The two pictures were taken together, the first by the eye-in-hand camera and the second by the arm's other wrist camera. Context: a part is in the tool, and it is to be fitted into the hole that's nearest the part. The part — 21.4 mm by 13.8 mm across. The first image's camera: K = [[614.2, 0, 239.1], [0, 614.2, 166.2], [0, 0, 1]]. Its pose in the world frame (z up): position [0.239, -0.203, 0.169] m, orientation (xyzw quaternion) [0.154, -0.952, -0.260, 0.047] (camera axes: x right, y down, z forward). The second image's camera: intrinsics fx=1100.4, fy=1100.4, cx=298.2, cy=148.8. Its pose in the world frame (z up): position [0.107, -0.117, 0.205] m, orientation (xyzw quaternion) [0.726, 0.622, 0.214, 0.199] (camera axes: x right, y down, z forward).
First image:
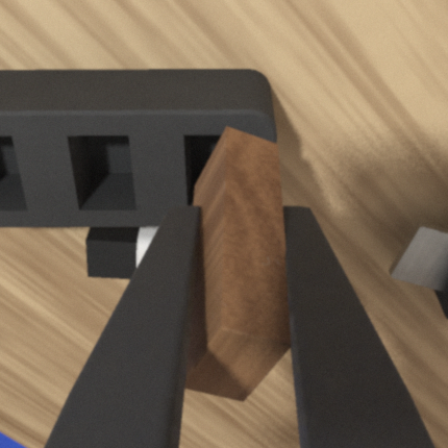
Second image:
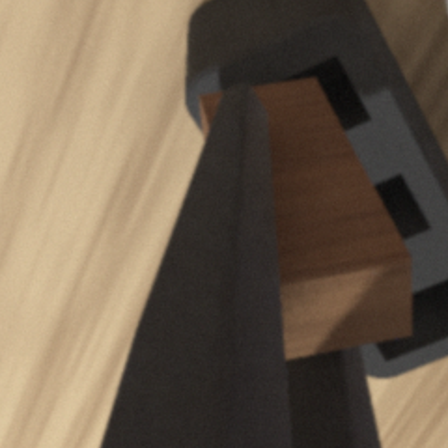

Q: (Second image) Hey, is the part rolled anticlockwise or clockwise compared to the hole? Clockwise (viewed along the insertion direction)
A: Clockwise
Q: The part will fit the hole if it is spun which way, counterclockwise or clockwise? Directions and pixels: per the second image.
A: counterclockwise
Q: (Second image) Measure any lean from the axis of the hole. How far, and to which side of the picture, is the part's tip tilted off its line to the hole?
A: 9° to the left
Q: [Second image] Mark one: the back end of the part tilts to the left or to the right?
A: right
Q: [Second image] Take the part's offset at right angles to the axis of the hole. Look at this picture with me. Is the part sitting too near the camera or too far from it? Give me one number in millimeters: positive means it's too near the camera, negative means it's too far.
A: +2.8 mm
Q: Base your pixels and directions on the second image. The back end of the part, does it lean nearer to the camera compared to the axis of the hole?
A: Yes
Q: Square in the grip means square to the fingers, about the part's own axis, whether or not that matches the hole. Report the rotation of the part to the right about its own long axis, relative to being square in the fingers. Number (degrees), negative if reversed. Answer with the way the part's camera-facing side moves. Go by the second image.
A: 24
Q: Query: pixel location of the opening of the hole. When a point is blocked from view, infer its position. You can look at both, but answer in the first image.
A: (215, 173)
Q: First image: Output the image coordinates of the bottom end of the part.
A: (235, 164)
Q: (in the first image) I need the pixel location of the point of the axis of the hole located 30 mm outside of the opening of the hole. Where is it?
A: (212, 242)
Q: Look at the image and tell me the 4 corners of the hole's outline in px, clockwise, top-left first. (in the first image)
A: (183, 135), (245, 134), (244, 209), (187, 209)
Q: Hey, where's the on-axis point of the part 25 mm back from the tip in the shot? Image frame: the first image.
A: (234, 236)
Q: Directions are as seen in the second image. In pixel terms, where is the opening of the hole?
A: (298, 113)
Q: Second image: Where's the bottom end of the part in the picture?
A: (259, 118)
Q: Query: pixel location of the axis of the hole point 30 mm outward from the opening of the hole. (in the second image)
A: (310, 209)
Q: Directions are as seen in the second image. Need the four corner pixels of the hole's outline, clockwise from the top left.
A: (223, 107), (336, 55), (372, 119), (262, 168)
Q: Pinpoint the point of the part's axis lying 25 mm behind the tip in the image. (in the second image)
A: (288, 189)
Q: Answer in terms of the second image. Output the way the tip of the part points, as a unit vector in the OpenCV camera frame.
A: [-0.22, -0.49, 0.85]
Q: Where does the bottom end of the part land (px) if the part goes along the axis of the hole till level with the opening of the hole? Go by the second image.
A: (258, 104)
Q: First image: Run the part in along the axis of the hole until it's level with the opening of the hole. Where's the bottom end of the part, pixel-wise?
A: (235, 155)
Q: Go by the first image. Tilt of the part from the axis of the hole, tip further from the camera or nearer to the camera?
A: Nearer
